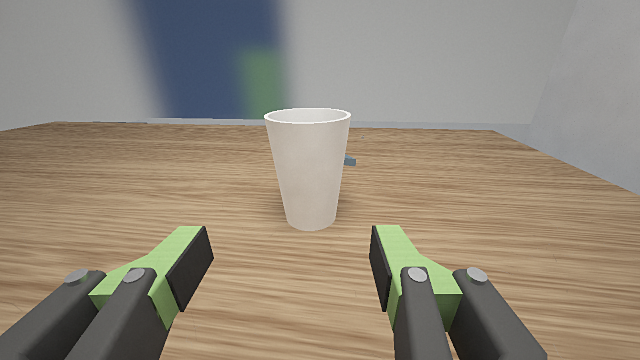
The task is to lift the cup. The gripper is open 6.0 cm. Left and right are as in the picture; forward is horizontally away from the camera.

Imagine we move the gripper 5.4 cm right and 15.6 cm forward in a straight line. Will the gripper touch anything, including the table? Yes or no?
Yes
